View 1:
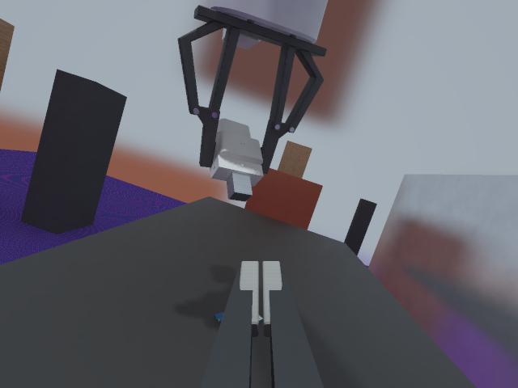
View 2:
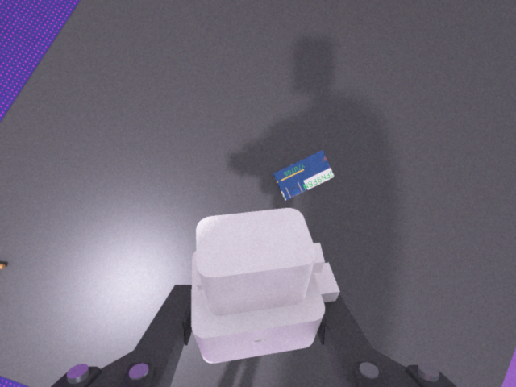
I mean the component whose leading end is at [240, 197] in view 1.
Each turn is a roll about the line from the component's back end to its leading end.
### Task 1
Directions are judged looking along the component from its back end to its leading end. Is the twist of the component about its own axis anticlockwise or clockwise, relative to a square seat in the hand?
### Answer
Anticlockwise
